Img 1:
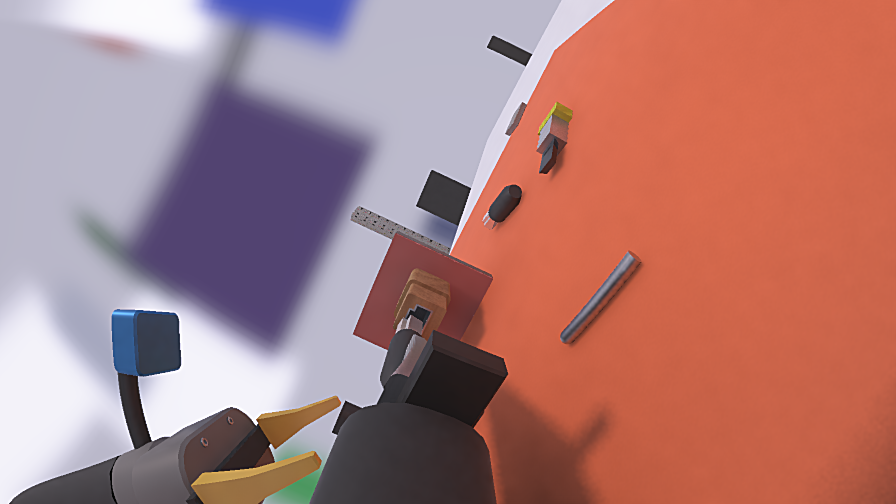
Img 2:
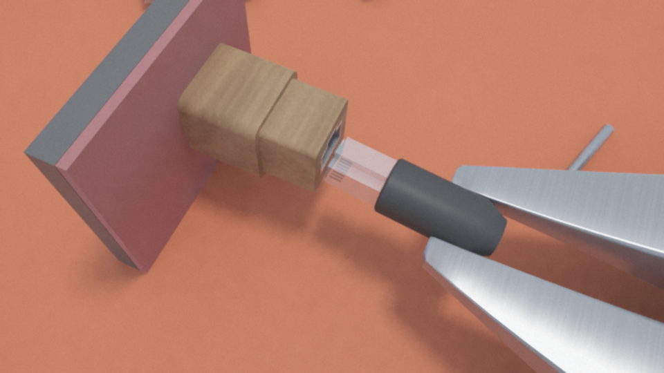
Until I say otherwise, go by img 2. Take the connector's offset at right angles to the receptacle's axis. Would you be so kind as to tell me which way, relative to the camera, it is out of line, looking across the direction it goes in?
Toward the camera
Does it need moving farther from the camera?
Yes.
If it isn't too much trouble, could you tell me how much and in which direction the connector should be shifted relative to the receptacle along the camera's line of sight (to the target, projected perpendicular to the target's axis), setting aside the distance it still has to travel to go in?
4 mm away from the camera
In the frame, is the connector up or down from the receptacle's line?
It's down from the line in the frame.
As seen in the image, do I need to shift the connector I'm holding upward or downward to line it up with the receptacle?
upward
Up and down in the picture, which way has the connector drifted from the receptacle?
Down
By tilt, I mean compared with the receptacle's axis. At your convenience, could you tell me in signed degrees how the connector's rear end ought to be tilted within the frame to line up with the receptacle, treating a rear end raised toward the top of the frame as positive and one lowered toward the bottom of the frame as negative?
+4°
